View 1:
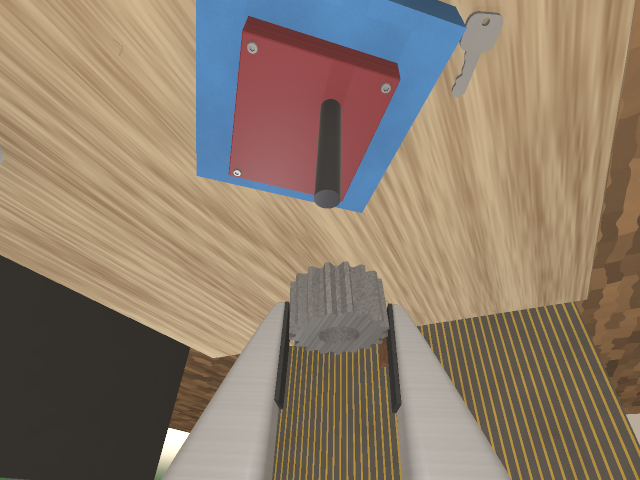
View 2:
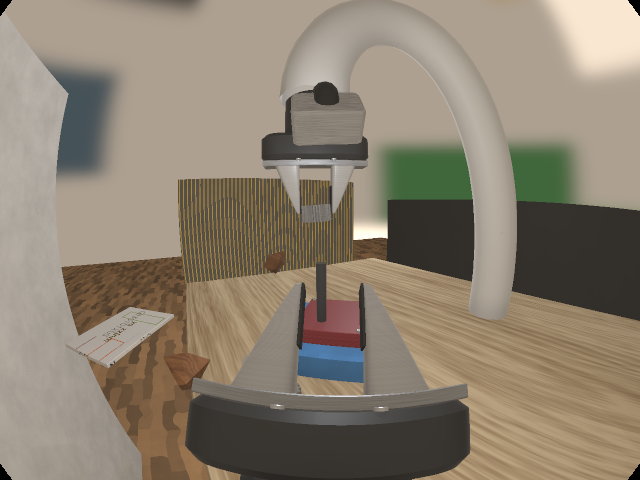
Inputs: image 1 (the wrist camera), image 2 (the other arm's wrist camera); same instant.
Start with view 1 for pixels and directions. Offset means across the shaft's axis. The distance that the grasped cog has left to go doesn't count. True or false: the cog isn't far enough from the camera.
True
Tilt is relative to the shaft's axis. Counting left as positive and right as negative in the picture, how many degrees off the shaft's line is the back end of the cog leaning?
-4°
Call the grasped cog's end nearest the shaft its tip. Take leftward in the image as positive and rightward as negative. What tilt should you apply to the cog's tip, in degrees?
-4°
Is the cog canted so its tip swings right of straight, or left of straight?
Left
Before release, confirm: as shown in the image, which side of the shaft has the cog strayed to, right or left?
Right
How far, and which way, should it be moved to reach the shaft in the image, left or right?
4.1 mm left
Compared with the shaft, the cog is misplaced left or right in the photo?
Right
